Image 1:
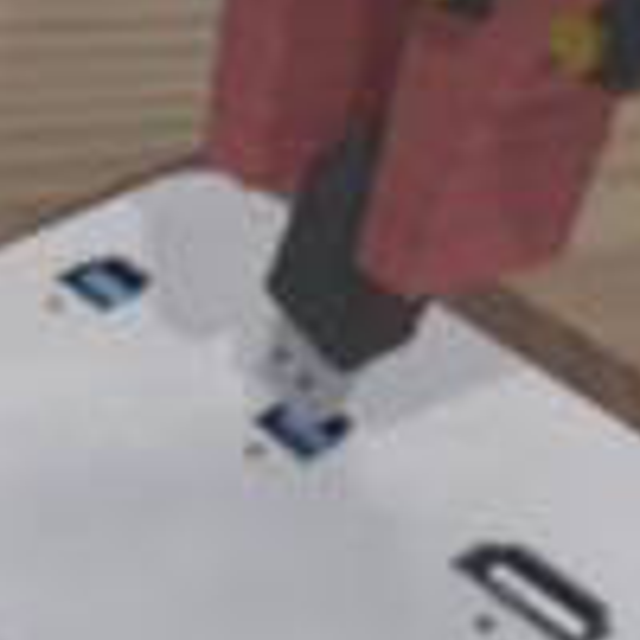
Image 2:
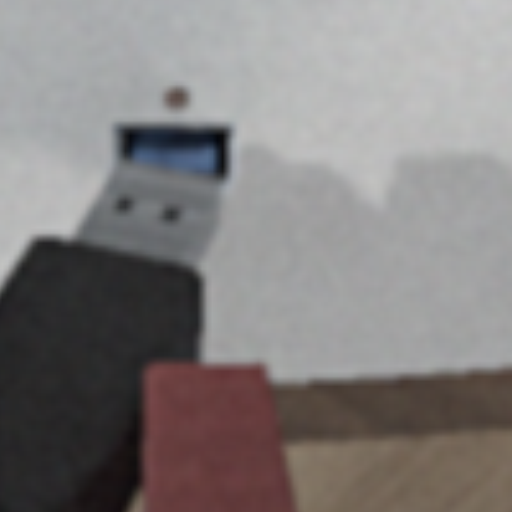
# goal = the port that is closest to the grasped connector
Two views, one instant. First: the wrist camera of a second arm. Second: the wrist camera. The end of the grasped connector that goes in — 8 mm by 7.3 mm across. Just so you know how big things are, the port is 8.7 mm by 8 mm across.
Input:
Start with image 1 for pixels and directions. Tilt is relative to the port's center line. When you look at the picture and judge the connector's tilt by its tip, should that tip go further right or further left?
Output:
The tip should go further right.
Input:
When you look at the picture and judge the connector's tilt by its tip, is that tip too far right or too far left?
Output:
The tip is too far left.
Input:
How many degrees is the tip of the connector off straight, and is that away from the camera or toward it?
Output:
16°, away from the camera
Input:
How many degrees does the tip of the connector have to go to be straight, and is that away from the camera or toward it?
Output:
16°, toward the camera
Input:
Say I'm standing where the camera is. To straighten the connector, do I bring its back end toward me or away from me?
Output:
Away
